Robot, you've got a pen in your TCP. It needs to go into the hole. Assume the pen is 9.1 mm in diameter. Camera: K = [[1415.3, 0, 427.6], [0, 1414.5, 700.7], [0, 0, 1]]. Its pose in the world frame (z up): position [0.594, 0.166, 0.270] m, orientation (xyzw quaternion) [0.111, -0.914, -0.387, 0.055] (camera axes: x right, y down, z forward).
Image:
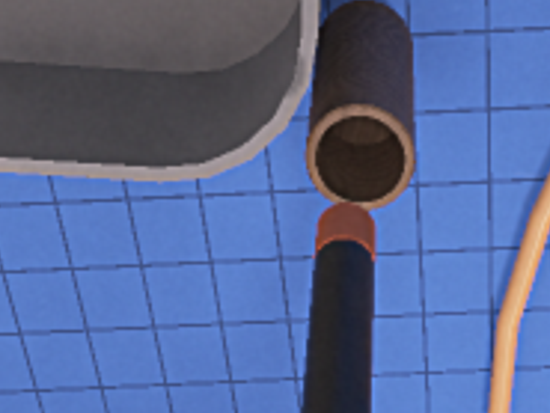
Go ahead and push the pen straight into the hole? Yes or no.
Yes. It's lined up and straight, so guide it straight in.
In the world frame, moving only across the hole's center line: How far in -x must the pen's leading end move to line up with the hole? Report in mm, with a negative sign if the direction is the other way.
2
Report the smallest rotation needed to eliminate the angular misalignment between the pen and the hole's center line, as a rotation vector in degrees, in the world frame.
[0, 0, 0]
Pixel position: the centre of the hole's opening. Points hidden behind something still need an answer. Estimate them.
[360, 160]
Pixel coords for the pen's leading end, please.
[346, 227]
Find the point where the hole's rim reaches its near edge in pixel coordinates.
[362, 115]
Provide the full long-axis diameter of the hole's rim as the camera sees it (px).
91
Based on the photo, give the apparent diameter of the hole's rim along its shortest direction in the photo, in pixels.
86
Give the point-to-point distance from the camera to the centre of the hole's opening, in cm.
24.9 cm
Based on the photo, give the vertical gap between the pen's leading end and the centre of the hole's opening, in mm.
23
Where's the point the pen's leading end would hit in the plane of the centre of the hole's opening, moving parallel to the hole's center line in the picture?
[350, 159]
